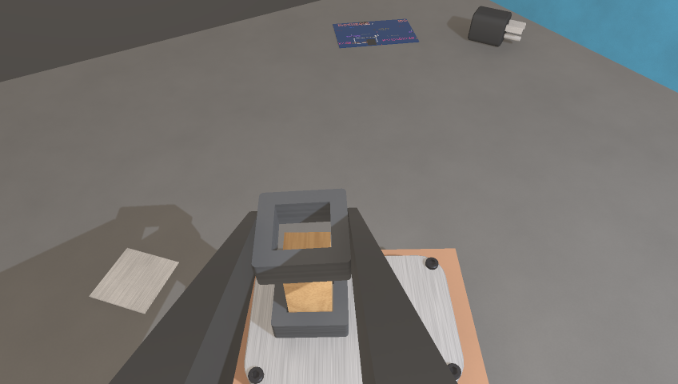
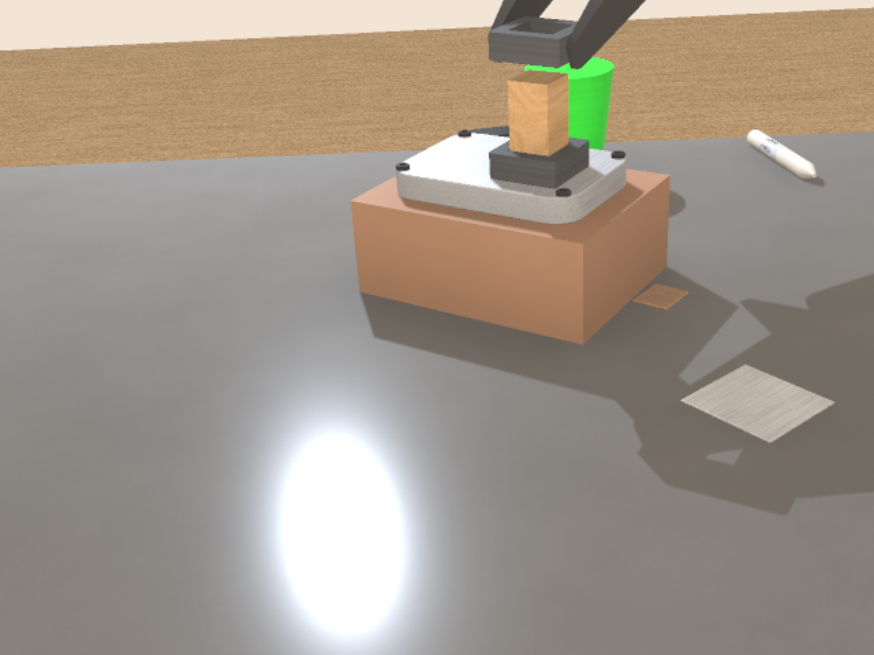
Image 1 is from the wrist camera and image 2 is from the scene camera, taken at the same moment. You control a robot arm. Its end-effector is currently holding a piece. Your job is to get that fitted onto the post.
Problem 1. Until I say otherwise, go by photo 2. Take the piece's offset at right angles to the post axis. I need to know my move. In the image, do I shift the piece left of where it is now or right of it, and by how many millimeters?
Left of it, 1.2 mm
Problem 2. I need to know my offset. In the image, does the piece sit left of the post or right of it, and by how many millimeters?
Right of it, 1.2 mm
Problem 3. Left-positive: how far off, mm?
-1.2 mm
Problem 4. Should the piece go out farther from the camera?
No
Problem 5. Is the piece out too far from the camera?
Yes
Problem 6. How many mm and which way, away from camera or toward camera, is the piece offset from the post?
2.2 mm away from the camera.
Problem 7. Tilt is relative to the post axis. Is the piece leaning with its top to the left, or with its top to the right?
Top to the right
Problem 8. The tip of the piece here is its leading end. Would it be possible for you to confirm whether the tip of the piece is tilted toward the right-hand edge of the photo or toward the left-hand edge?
It is tilted toward the left-hand edge.
